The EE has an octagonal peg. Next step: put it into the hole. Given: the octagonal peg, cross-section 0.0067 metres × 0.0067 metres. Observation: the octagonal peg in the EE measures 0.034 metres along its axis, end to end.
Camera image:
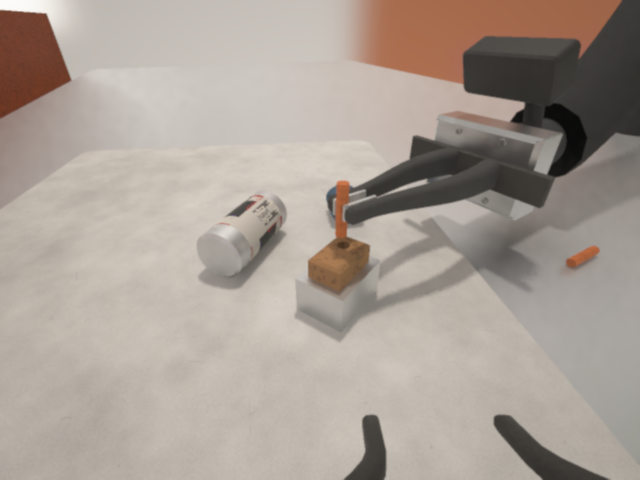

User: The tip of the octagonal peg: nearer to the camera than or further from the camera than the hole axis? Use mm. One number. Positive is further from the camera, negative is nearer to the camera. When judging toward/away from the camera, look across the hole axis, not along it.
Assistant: 0.3

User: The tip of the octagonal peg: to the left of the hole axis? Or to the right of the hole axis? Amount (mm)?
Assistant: 1.9 mm left

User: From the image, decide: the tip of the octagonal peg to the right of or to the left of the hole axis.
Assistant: Left

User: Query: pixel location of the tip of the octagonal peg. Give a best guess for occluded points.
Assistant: x=340, y=235

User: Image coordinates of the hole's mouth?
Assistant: x=343, y=245

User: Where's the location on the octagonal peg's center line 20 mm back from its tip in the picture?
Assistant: x=342, y=205

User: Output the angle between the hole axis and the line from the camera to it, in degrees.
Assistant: 56

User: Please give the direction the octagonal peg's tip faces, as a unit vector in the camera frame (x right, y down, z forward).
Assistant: [0.00, 0.84, 0.55]

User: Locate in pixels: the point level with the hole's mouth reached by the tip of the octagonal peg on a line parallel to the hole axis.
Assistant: x=340, y=244

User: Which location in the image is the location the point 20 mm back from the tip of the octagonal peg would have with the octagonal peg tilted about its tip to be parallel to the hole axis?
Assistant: x=342, y=205
